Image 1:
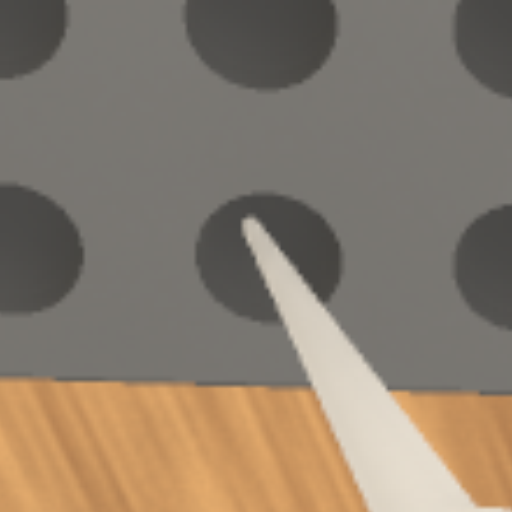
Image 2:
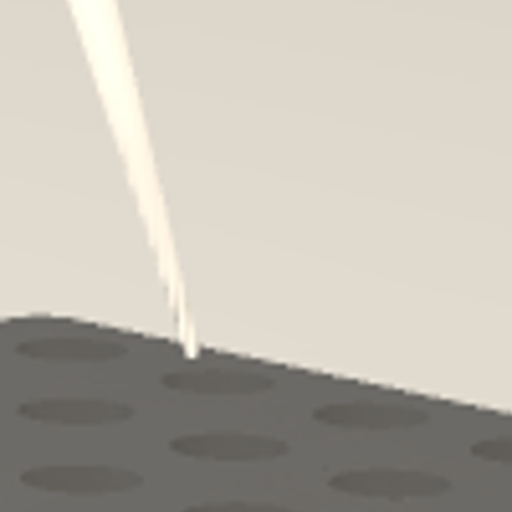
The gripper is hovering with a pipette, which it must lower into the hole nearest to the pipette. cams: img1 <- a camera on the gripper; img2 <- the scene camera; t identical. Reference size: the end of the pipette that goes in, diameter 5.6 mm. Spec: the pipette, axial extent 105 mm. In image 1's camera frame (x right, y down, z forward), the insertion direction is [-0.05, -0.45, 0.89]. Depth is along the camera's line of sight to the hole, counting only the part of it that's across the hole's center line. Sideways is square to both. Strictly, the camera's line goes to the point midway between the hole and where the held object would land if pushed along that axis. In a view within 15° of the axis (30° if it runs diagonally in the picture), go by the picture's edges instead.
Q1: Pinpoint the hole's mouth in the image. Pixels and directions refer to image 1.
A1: [269, 259]
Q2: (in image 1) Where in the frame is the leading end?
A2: [250, 225]
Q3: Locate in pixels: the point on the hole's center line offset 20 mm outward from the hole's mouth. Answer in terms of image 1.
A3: [222, 406]
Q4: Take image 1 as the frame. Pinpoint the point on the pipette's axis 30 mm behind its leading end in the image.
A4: [366, 419]
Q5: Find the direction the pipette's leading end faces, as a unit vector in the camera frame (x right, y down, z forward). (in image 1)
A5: [-0.40, -0.38, 0.83]
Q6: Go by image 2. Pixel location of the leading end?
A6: [194, 356]
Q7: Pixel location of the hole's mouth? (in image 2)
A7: [218, 382]
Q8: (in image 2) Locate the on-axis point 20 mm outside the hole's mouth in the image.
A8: [224, 143]
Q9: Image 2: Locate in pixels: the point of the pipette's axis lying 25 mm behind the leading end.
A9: [110, 63]
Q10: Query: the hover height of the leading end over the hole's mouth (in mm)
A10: 2.8 mm
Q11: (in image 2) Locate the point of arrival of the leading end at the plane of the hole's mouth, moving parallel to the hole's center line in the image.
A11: [193, 389]
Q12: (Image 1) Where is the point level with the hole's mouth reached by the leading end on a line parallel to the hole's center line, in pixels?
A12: [256, 206]
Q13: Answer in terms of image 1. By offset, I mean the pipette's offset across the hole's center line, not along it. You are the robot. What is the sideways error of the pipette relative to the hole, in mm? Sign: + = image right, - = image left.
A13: -1.8 mm
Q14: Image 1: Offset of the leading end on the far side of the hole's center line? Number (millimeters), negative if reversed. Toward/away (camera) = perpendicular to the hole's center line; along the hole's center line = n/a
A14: -3.4
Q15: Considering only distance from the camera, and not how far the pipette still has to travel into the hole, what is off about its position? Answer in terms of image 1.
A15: It is too close to the camera
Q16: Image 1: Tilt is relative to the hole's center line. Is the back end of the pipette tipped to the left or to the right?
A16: right
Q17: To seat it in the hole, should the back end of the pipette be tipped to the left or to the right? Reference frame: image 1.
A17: left
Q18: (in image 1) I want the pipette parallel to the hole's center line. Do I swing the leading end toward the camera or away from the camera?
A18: Toward
